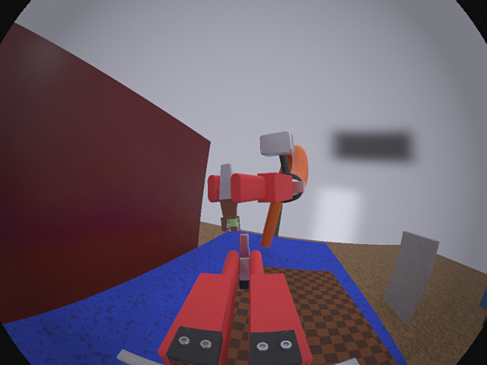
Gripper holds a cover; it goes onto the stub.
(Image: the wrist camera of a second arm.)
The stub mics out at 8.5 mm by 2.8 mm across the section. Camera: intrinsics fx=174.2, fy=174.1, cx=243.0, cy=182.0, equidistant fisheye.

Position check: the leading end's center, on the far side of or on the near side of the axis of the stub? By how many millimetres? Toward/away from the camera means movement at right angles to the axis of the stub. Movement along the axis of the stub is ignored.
Hard to tell from this view: probably between 1 mm to the near side and 13 mm to the far side. A closer look or another angle would help.

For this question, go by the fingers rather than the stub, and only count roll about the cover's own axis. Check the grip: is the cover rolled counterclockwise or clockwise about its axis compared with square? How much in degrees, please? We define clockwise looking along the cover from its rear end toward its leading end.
Unclear from this view: probably between 15.0° clockwise and 14.0° counterclockwise. I'd look again from closer, or from another side.

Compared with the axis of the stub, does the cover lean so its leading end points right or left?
Right

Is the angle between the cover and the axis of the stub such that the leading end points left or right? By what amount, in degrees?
Right, 3.5°

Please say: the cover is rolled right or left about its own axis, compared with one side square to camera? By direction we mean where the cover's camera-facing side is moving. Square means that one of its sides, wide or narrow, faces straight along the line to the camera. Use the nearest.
Left

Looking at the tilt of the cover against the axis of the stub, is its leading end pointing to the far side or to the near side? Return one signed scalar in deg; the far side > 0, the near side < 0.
-5.1

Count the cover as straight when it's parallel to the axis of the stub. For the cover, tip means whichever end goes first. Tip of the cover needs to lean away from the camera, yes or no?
Yes

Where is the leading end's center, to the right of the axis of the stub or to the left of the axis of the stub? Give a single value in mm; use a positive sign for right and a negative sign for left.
-11

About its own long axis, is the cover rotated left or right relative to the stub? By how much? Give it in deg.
Can't tell exactly from this view: somewhere between 28.0° left and 0.0°. I'd look again from closer, or from another side.

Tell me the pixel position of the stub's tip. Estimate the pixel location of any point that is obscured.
[243, 234]

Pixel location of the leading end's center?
[231, 230]

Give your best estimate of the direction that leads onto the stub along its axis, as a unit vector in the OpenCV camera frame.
[0.02, 1.00, -0.04]

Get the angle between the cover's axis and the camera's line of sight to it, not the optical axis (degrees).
81.8°

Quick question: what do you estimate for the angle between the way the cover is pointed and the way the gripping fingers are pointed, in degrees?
87.4°

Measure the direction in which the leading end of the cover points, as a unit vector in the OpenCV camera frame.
[0.09, 0.99, -0.13]

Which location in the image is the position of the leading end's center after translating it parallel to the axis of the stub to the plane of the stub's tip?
[231, 234]

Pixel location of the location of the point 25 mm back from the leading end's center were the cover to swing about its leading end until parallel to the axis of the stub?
[230, 201]
